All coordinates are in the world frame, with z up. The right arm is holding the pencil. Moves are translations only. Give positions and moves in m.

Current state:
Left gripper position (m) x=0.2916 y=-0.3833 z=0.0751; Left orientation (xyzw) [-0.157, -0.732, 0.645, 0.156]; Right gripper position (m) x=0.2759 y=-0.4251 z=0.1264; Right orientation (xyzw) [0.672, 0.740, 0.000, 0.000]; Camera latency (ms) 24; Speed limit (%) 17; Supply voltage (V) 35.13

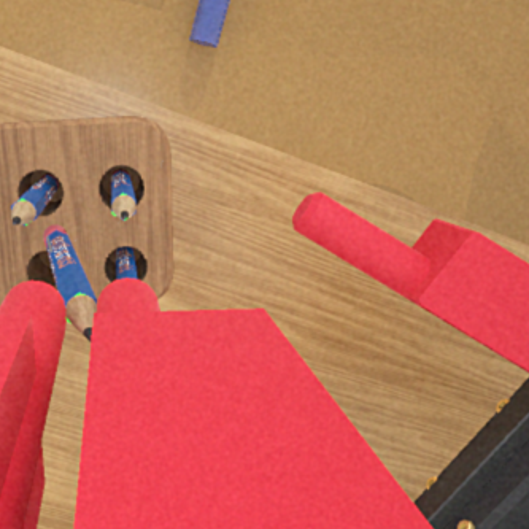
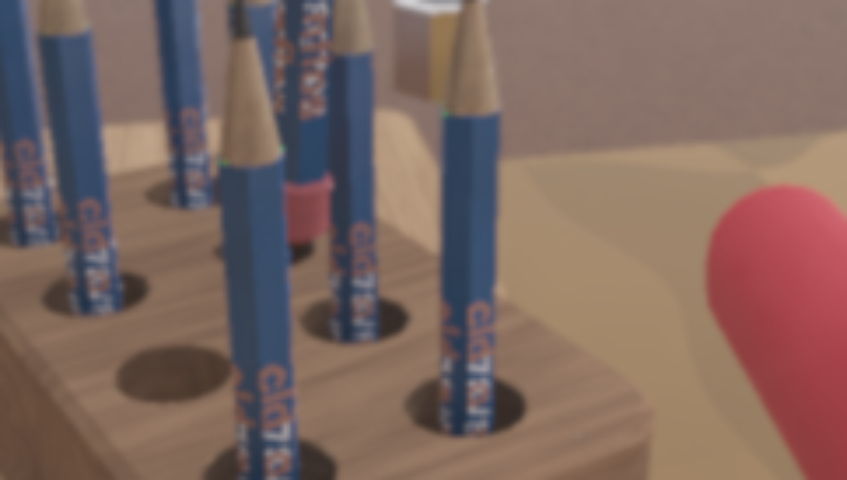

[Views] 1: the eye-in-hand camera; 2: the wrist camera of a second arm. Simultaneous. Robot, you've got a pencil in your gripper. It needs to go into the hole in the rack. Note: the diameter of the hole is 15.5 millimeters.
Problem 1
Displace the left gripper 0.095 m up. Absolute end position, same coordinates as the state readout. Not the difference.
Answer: x=0.2916 y=-0.3833 z=0.1701
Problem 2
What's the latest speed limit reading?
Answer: 17%
